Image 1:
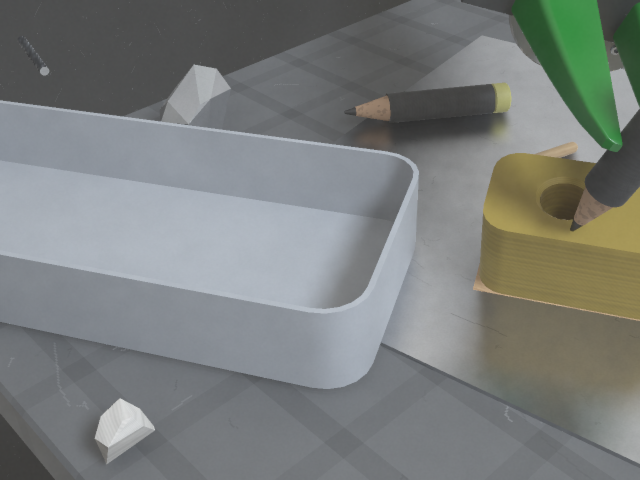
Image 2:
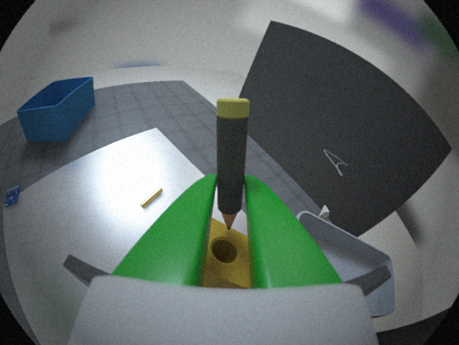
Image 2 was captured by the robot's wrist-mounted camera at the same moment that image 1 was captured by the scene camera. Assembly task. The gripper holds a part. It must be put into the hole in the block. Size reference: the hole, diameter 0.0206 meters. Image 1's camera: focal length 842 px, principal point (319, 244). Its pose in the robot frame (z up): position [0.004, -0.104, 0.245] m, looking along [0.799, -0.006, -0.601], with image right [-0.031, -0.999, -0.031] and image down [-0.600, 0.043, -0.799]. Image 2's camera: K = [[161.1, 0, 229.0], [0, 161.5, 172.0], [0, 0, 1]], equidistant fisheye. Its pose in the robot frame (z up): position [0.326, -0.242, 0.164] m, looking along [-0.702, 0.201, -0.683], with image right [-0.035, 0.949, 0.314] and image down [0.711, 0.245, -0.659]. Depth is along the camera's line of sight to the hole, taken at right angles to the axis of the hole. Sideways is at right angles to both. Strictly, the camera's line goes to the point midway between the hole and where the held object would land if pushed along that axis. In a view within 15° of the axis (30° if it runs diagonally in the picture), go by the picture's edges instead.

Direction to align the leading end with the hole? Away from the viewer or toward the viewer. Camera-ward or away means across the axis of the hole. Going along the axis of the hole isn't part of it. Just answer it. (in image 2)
Toward

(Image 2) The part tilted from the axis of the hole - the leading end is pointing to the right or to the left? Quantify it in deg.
Right, 20 deg
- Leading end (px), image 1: (571, 229)
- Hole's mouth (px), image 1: (566, 197)
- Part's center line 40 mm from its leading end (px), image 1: (627, 163)
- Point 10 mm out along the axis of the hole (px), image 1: (569, 180)
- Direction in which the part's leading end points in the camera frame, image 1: [-0.27, 0.58, 0.77]
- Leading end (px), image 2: (228, 229)
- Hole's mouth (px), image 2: (225, 249)
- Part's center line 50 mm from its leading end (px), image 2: (230, 177)
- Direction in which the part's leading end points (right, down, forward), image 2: [-0.02, 0.87, 0.49]
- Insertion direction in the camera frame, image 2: [-0.39, 0.77, 0.50]
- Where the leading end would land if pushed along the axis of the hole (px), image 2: (227, 230)
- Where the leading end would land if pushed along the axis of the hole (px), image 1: (571, 232)

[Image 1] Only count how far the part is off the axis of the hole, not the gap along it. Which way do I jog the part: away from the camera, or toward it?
away

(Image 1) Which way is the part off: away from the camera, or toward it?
toward

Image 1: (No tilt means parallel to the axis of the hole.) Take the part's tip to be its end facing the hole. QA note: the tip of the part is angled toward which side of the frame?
Left

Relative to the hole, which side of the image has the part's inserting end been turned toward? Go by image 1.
Left
